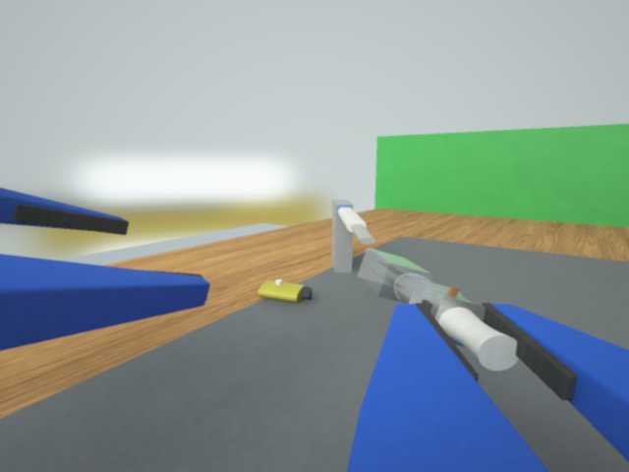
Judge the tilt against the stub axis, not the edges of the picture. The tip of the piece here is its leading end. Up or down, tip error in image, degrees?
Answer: Up 2.2°
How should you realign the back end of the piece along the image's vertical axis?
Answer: Tilt it up
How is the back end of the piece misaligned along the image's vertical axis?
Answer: Tilted down
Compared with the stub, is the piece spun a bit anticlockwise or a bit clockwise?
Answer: clockwise
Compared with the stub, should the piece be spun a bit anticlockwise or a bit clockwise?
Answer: anticlockwise
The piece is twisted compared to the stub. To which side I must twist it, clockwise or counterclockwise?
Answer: Counterclockwise
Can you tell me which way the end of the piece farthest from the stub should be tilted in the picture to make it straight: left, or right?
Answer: Left
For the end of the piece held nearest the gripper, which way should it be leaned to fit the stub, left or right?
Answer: left
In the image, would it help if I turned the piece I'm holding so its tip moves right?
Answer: Yes
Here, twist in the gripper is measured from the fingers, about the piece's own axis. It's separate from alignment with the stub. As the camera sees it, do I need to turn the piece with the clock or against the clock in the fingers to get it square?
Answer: against
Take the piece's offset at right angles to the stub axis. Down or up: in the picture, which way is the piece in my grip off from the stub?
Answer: up
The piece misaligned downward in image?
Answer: No
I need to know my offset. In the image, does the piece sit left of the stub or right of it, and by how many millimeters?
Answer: Left of it, 4.2 mm
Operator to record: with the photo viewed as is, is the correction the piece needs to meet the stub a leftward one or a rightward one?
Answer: Rightward
